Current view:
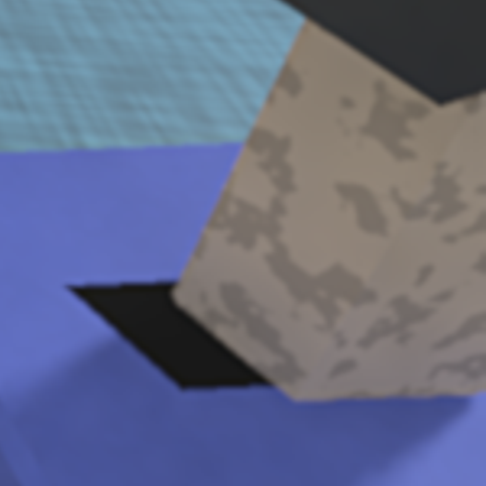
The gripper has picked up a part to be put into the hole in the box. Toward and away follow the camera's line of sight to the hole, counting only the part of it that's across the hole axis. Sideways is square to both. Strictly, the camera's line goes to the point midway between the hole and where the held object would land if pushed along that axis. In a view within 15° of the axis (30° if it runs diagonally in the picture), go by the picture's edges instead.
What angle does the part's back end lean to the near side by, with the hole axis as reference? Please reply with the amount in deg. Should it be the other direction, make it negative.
0
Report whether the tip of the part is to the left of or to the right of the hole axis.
right
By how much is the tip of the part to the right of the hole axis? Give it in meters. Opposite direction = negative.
0.0038
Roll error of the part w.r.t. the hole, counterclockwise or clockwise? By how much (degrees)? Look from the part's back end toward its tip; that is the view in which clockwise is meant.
1° clockwise
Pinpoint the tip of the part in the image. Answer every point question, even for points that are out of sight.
(336, 345)
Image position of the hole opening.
(229, 330)
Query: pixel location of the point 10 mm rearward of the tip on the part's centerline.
(427, 198)
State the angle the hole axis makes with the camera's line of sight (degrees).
51
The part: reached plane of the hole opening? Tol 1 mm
yes
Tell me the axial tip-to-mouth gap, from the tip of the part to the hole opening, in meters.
0.0001
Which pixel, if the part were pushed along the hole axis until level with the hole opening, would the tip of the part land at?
(335, 347)
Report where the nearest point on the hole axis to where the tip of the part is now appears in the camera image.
(230, 328)
